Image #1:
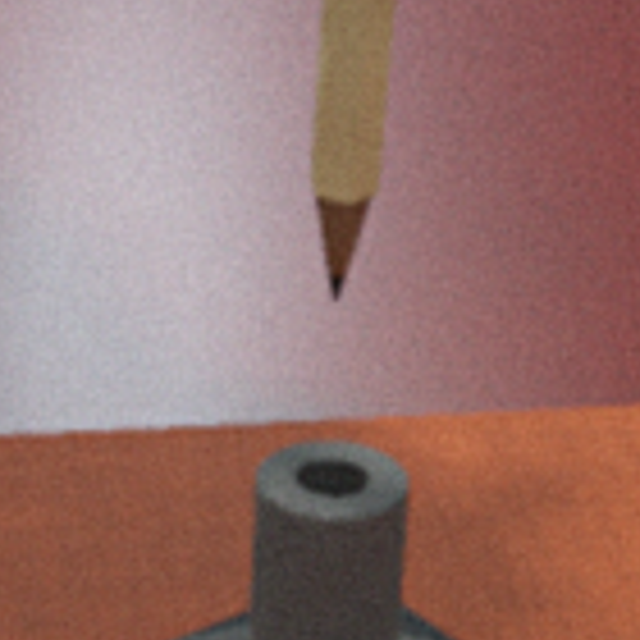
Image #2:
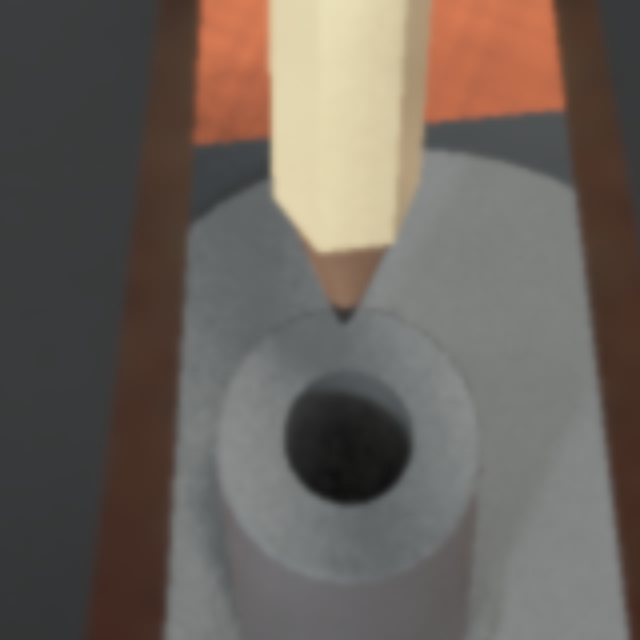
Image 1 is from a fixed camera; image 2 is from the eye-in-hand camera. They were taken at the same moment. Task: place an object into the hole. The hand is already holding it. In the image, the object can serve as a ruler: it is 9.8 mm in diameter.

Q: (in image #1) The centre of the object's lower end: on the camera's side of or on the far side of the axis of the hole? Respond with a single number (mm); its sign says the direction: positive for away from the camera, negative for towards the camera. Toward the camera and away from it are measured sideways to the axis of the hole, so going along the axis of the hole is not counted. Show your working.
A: Image #1: lower end at (335, 298), hole at (332, 477)
Image #2: lower end at (344, 317), hole at (348, 436)
Let g be the gap along the axis, d the offset away from image #1's camera, and s the offset to the right in image #1
s ≈ -1.1 mm
In image #1 it looks 24.4 mm out along the axis: 0.86 g + 0.51 d = 24.4
In image #2 it looks 7.7 mm out along the axis: 0.35 g - 0.75 d + 0.56 s = 7.7
Solving: g = 27.4 mm, d = 1.7 mm
=> 1.7

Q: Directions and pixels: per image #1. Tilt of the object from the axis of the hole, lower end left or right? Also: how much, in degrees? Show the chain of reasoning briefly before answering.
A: Lower end at (335, 298)
30 mm back along its center line: (350, 104)
If it were straight, that would be at (347, 97)
The difference has a component of 3.8 px right
At about 7.58 px/mm, that's 3.8 / 7.58 = 0.5 mm
Its back end leans asin(0.5 / 30) = 1° that way, so its lower end points left
=> Left, 1 deg

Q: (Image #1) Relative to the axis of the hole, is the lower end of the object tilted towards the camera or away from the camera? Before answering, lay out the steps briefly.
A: If it were straight, the object would be seen about 63° from end-on
It's seen about 59° from end-on
Its back end leans 63 - 59 = 4° towards the camera, so its lower end points away from the camera
=> Away
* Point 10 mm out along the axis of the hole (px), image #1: (336, 415)
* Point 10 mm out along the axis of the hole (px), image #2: (347, 386)
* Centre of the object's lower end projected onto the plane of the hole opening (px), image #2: (348, 462)
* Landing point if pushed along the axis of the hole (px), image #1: (325, 471)

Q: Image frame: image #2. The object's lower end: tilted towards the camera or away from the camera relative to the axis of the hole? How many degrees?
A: Towards, 3 deg

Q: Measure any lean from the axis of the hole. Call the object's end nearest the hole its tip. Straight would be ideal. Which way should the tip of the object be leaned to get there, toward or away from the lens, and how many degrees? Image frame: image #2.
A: Away from the lens, 3°
